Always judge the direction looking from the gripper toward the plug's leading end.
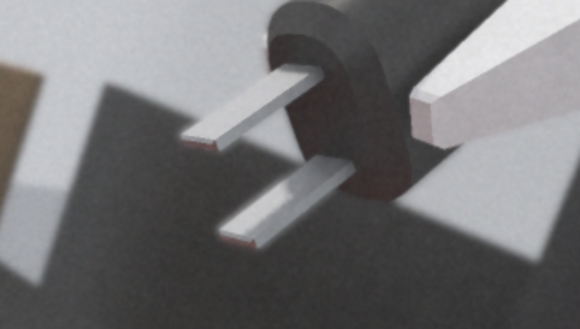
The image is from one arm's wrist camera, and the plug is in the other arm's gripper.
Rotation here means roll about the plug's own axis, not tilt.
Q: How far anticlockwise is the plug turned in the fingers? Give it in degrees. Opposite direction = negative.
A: -13

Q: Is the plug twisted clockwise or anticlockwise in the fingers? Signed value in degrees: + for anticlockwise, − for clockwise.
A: -13
